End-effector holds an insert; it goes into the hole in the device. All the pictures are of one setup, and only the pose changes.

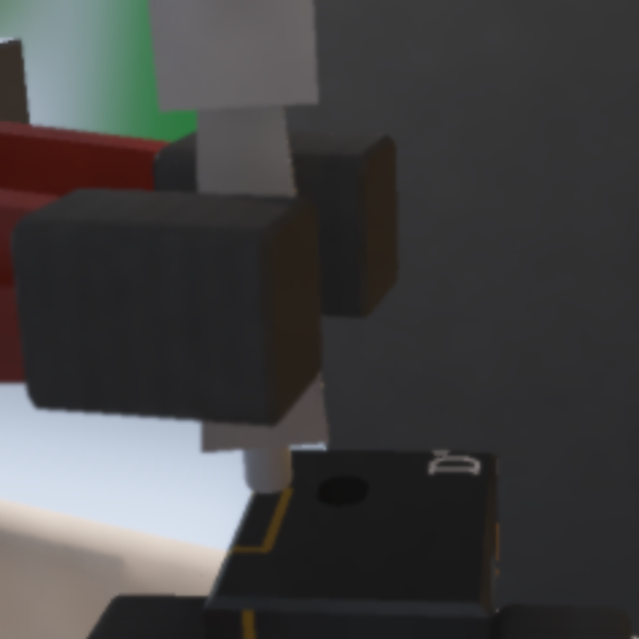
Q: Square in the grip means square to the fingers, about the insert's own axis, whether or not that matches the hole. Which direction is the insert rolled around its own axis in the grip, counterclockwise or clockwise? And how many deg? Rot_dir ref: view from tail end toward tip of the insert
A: Counterclockwise, 20 degrees
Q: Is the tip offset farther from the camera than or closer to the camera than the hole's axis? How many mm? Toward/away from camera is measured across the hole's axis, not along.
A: Closer, 7 mm
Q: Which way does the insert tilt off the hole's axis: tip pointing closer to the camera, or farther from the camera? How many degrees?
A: Farther, 7 degrees
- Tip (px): (268, 476)
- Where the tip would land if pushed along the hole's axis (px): (271, 533)

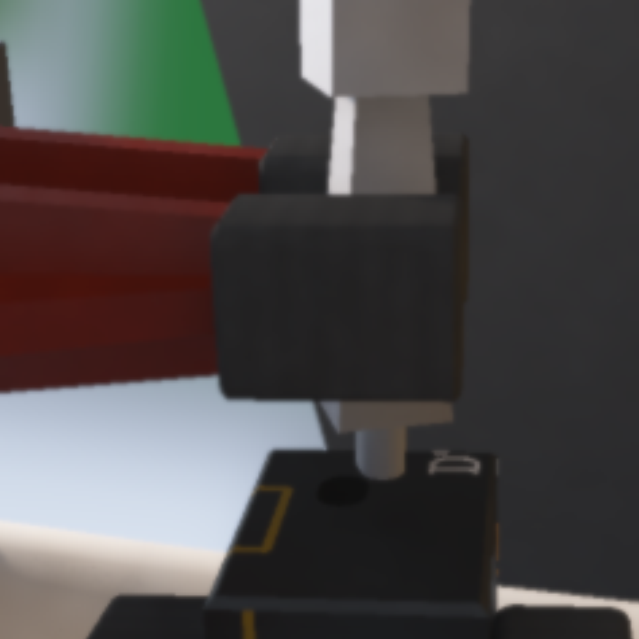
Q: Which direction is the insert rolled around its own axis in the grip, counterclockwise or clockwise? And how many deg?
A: Counterclockwise, 19 degrees
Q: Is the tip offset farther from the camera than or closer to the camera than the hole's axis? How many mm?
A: Closer, 1 mm
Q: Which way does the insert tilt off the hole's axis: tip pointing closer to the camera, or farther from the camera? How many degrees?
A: Closer, 1 degree
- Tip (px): (380, 467)
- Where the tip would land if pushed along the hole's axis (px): (381, 495)

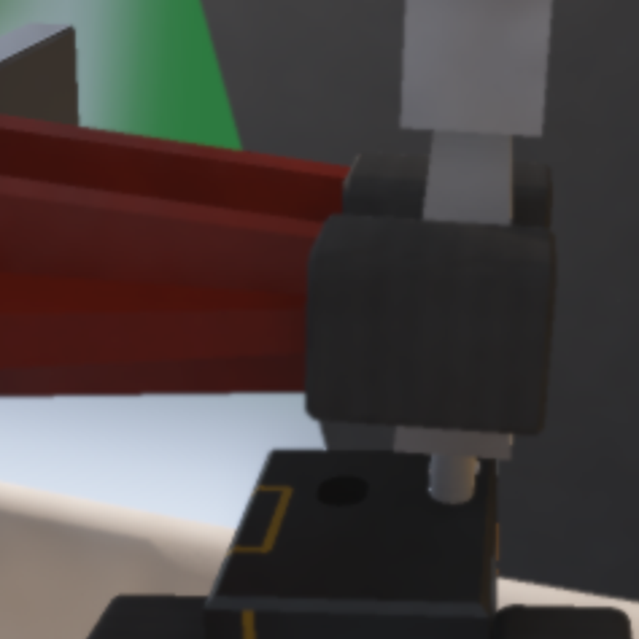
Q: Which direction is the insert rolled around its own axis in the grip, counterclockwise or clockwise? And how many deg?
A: 0 degrees
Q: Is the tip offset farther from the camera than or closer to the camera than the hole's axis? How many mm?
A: Closer, 1 mm
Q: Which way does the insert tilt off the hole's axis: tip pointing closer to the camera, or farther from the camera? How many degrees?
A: Farther, 1 degree
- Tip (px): (451, 490)
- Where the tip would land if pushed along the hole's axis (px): (451, 492)

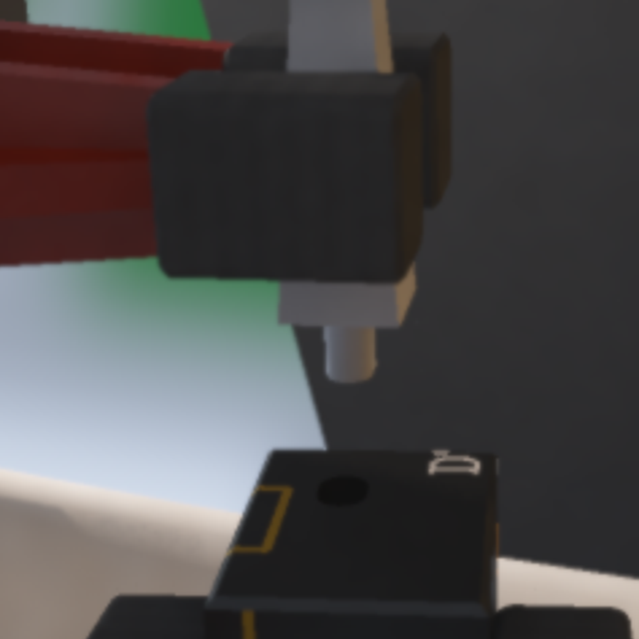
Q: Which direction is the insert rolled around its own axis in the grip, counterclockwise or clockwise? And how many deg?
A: 0 degrees
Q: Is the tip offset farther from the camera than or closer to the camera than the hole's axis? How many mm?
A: Closer, 2 mm
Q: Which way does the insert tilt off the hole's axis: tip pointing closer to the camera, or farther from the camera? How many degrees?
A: 0 degrees
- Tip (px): (351, 371)
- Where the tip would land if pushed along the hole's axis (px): (355, 500)

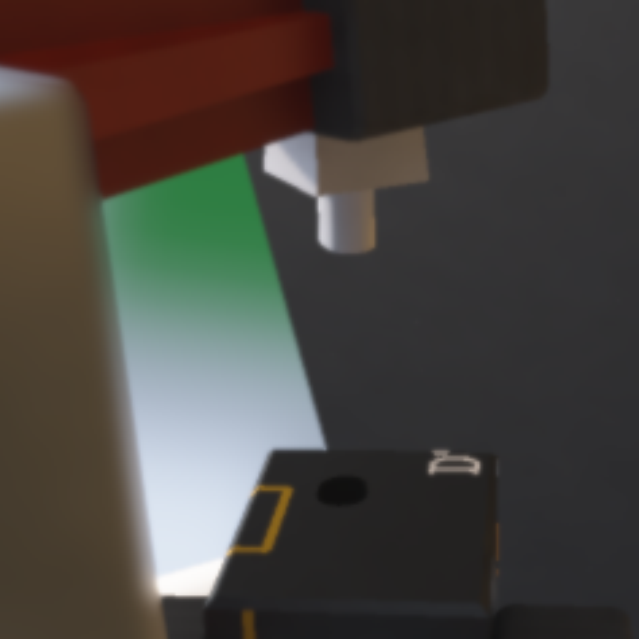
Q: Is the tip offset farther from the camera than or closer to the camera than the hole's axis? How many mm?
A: Closer, 1 mm
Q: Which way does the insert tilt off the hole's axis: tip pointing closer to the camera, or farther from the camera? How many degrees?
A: 0 degrees
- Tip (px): (347, 244)
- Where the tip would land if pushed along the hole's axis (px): (355, 496)
